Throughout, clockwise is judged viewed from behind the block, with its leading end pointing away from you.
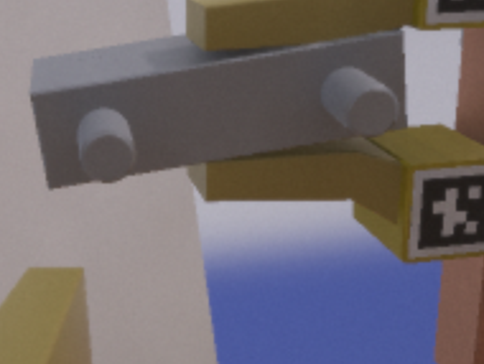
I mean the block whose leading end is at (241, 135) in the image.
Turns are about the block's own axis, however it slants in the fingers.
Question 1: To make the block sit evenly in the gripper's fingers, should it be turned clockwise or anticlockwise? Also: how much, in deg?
anticlockwise, 7°

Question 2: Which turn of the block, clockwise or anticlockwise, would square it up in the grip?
anticlockwise

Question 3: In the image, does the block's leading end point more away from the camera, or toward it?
toward
